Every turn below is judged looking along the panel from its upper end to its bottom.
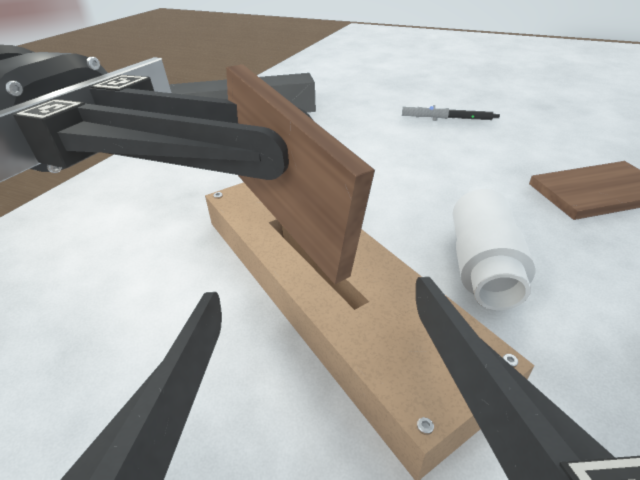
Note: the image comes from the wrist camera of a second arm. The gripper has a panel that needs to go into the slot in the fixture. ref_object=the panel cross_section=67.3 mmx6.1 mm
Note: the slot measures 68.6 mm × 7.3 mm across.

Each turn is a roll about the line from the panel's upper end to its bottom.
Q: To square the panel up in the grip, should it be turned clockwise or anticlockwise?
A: Anticlockwise
